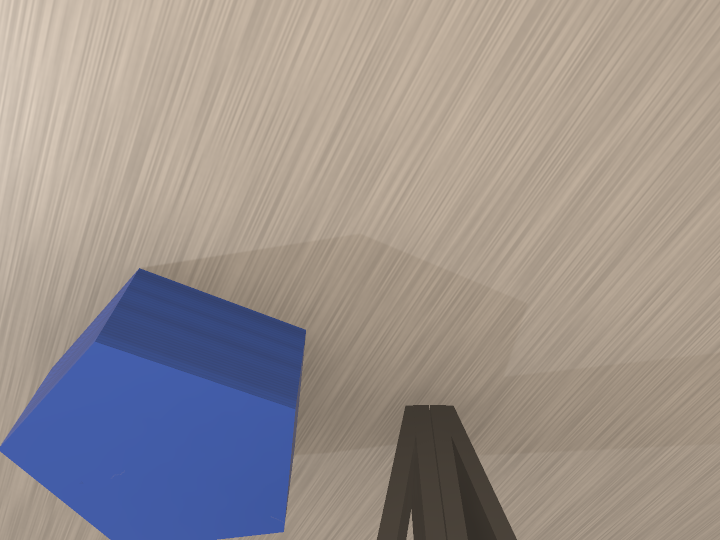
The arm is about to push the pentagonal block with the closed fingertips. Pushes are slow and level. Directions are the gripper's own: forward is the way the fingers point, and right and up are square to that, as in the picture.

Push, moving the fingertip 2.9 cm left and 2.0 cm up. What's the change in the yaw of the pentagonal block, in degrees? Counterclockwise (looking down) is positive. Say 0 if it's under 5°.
20

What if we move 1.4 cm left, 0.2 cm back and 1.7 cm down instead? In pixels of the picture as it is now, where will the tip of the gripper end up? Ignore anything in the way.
[344, 517]

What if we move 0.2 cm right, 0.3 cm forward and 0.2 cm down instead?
[437, 437]
